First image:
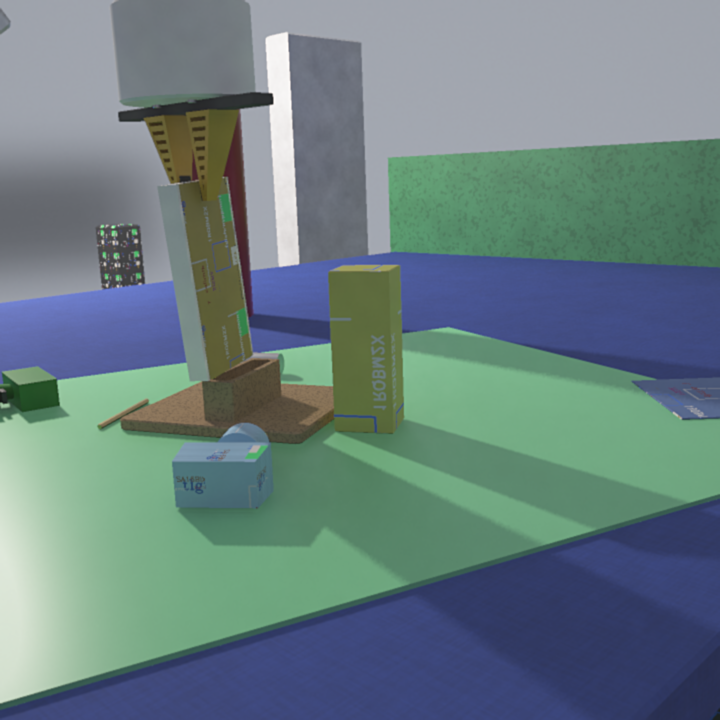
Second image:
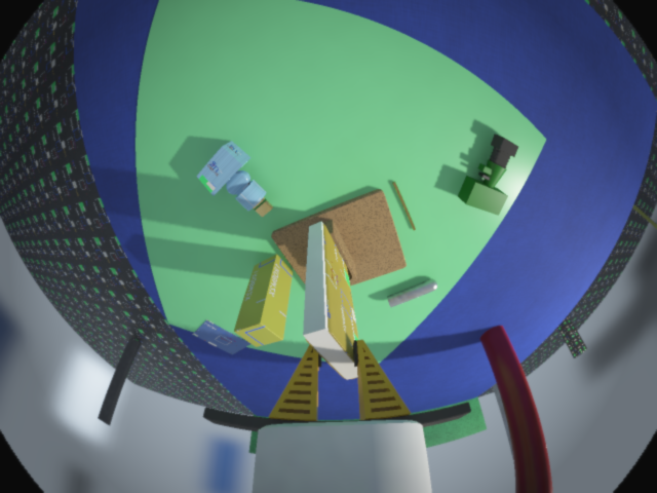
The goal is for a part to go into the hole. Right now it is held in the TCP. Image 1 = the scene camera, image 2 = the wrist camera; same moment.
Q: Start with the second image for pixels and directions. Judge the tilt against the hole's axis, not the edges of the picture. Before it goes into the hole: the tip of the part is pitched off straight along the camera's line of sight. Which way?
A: Away from the lens

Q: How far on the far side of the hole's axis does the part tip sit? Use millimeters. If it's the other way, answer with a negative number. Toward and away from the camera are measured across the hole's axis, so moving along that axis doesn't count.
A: -19.2

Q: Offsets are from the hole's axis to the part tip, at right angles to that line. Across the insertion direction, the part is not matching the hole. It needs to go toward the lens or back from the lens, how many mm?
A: Back from the lens, 19.2 mm.

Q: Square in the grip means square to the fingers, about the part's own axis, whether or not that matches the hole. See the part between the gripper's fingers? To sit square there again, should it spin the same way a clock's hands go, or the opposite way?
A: It should spin the same way as a clock's hands, by 24.9°.

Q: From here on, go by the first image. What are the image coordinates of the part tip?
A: (223, 367)

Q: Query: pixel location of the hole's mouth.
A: (242, 369)

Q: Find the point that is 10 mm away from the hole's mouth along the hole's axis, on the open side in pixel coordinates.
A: (241, 353)

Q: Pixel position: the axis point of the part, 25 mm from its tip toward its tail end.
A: (216, 325)

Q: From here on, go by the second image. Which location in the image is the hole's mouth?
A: (336, 261)

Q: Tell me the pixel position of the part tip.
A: (329, 249)

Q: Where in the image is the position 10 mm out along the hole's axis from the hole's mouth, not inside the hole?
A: (337, 268)

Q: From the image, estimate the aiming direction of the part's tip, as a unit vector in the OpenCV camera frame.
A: [-0.04, -0.53, 0.84]

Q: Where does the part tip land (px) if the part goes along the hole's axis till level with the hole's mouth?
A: (329, 246)

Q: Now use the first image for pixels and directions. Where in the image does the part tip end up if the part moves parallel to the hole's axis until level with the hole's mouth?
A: (224, 376)
